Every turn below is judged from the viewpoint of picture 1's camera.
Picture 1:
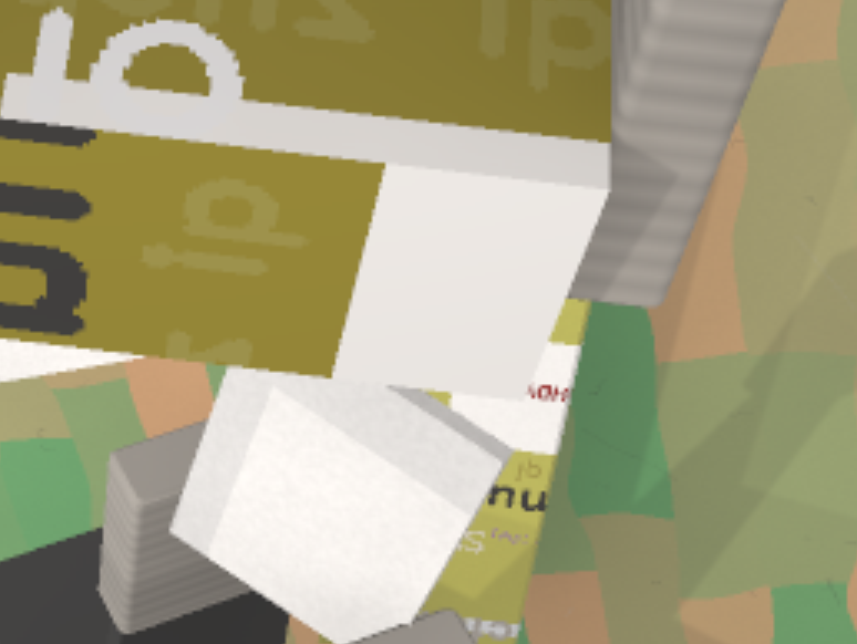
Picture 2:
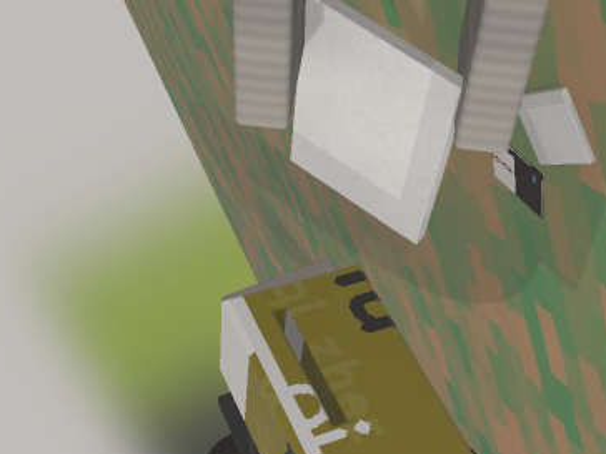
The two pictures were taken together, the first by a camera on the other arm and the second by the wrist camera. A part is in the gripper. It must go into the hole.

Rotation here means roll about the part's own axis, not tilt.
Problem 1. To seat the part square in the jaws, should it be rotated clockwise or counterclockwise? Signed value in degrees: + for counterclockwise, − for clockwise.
-31
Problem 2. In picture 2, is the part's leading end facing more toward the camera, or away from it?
Away
